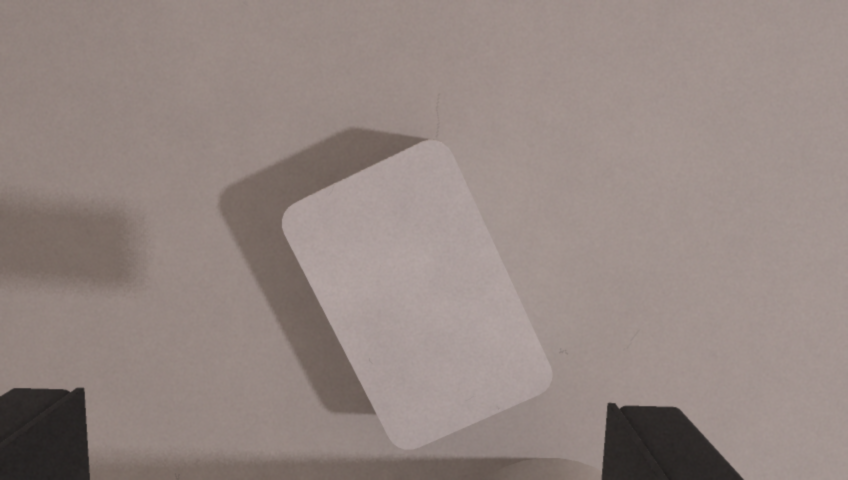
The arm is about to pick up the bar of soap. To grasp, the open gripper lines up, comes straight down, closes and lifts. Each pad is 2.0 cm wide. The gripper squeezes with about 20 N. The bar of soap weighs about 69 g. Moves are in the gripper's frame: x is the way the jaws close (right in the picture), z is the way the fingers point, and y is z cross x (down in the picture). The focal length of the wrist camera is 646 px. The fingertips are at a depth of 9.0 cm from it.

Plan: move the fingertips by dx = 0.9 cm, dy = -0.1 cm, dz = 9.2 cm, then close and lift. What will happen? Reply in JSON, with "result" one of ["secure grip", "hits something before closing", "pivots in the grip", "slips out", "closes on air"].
{"result": "secure grip"}
